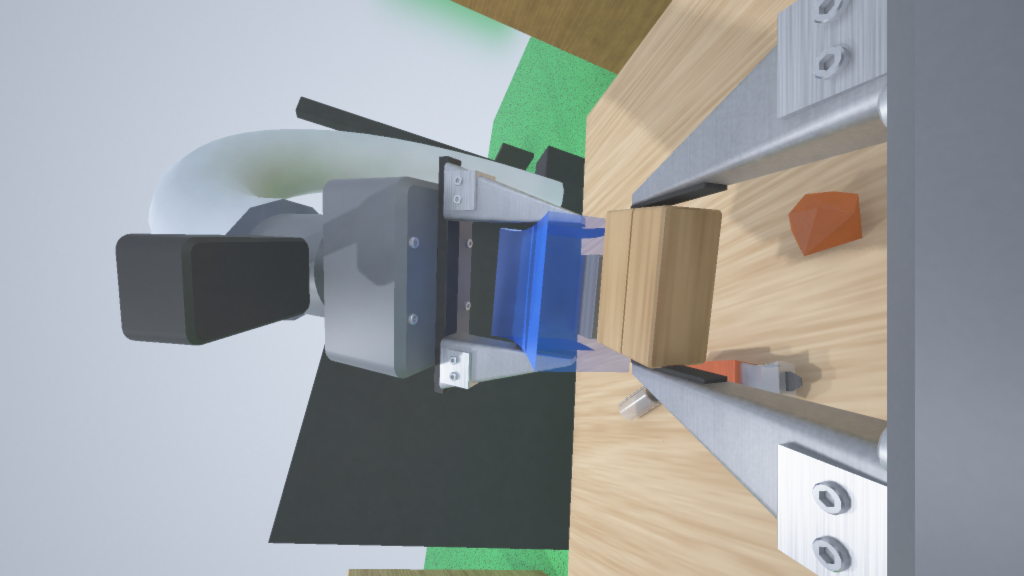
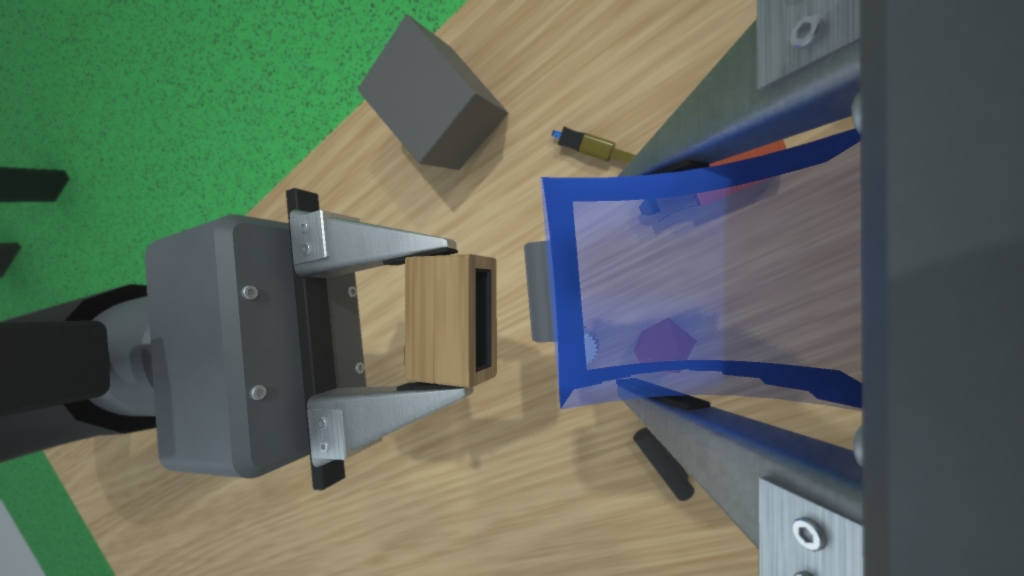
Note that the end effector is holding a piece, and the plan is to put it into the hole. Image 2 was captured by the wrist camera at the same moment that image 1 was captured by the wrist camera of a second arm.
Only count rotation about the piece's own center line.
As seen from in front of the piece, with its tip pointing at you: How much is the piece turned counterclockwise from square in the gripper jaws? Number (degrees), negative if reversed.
-3
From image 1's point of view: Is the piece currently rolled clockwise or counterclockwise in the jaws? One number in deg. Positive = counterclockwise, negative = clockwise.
-3
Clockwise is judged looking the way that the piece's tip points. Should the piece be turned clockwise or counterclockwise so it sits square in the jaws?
clockwise
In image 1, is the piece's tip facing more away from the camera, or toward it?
toward
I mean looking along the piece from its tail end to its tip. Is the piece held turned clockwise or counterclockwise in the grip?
counterclockwise
